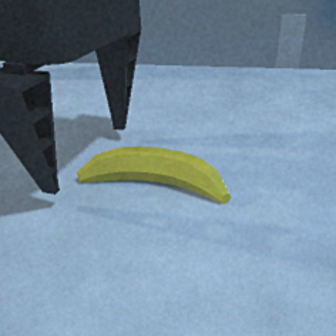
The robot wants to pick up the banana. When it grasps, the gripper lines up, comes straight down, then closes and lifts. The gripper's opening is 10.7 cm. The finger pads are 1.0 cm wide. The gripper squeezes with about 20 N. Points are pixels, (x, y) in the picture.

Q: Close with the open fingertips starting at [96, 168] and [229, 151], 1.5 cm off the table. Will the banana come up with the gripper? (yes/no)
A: no
